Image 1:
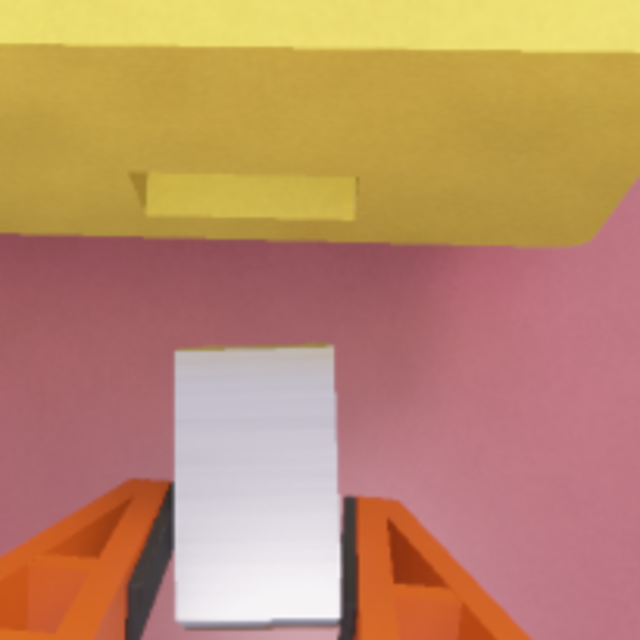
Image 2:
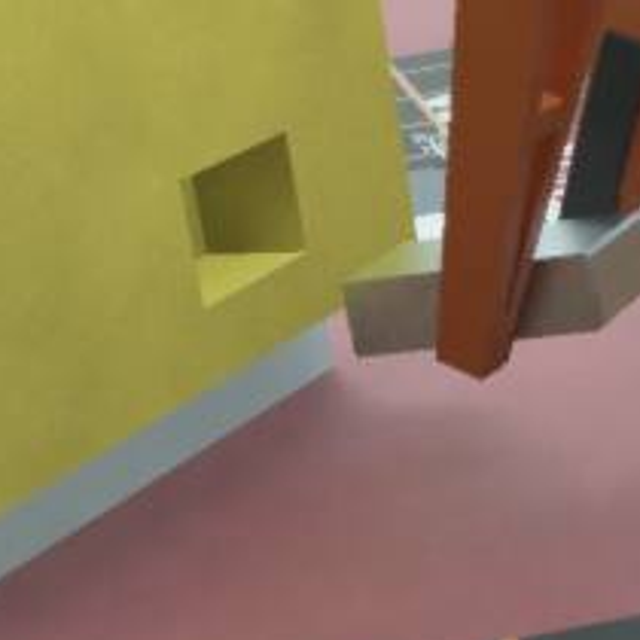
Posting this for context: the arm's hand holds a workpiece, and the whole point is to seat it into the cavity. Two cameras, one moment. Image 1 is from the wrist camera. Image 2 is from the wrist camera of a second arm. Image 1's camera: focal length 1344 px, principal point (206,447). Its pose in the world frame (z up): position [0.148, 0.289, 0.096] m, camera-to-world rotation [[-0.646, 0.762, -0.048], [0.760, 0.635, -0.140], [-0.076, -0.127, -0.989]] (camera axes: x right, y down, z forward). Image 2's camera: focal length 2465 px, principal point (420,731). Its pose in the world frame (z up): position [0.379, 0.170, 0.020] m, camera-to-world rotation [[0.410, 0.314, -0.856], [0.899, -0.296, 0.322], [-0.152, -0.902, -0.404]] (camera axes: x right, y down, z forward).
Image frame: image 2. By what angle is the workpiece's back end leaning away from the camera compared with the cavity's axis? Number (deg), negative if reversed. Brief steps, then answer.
If it were straight, the workpiece would be seen about 60° from end-on
It's seen about 62° from end-on
Its back end leans 62 - 60 = 2° further from the camera, so its leading end points nearer to the camera
Answer: 2
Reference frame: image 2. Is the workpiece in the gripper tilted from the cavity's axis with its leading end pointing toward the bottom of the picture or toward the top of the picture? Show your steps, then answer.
Leading end at (377,299)
20 mm back along its center line: (542,278)
If it were straight, that would be at (540,296)
The difference has a component of 17.1 px toward the top of the picture
At about 9.57 px/mm, that's 17.1 / 9.57 = 1.8 mm
Its back end leans asin(1.8 / 20) = 5° that way, so its leading end points toward the bottom of the picture
Answer: down
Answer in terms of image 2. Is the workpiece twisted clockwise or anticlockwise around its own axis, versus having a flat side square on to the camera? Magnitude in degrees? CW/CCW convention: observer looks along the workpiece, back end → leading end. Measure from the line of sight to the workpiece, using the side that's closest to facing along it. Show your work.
Across its leading end, its midline runs from (369,267) to (384,330)
Square to the camera, that would run from (373,266) to (380,331)
So it's rolled about 13° anticlockwise
Answer: 13° anticlockwise
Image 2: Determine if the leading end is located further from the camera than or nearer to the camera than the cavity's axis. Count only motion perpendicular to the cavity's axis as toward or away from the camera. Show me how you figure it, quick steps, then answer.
Image 2: leading end at (377,299), cavity at (245,217)
Image 1: leading end at (254,354), cavity at (246,197)
Let g be the gap along the axis, d the offset away from image 2's camera, and s the offset downward in image 2
s ≈ 9.2 mm
In image 2 it looks 13.9 mm out along the axis: 0.84 g + 0.55 d - 0.01 s = 13.9
In image 1 it looks 1.7 mm across the axis (right is positive): 0.98 d - 0.2 s = 1.7
Solving: g = 14.3 mm, d = 3.6 mm
Answer: further
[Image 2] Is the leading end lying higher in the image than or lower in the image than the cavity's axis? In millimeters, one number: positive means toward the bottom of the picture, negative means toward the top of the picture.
9.2
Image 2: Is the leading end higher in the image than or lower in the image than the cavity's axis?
lower
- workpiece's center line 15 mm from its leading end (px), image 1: (257,491)
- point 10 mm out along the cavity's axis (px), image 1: (241,293)
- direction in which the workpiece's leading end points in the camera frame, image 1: [-0.01, -0.98, 0.20]
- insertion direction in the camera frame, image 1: [0.05, -0.99, 0.12]
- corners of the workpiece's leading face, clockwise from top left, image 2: (339,287), (398,248), (412,310), (354,351)
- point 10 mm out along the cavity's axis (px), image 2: (323,214)
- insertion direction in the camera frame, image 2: [-0.87, -0.07, 0.48]
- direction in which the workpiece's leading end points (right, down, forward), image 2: [-0.89, 0.03, 0.46]
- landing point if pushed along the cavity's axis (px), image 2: (266,301)
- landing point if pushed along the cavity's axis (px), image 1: (260,225)
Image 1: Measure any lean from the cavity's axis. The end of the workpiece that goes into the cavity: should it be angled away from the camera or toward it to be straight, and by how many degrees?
Toward the camera, 5°
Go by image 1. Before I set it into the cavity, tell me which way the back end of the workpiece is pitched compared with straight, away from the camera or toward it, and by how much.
Toward the camera by 5°
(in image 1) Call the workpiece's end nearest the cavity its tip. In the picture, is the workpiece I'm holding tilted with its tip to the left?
Yes
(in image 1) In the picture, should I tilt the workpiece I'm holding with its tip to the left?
No
